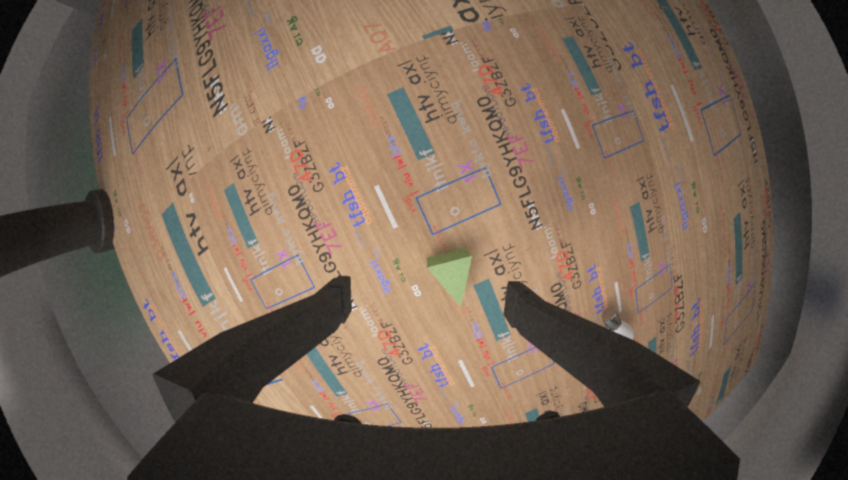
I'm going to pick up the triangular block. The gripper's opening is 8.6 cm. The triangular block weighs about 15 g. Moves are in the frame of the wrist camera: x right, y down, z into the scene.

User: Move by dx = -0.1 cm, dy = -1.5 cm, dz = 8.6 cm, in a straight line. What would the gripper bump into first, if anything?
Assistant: The table

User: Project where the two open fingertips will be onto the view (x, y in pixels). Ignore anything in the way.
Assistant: (375, 257) and (476, 260)

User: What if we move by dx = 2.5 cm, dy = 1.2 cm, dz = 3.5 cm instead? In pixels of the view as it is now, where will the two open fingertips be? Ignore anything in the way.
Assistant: (401, 301) and (524, 303)

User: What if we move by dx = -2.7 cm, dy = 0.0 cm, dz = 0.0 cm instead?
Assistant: (307, 292) and (458, 299)
